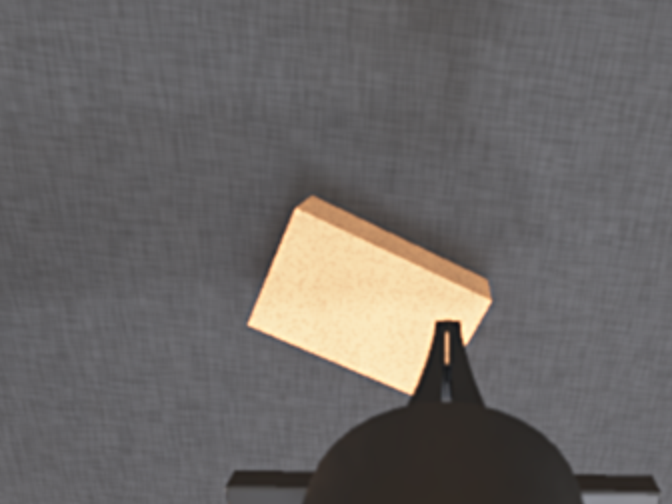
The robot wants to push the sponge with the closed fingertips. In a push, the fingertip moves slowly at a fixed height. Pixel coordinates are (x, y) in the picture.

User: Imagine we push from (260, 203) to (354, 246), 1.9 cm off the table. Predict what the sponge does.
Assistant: It slides, and turns clockwise by about 15° (seen from above).

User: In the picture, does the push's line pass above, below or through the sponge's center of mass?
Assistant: Above it

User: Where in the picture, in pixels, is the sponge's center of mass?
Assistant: (373, 301)

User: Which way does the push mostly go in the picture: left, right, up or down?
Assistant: right
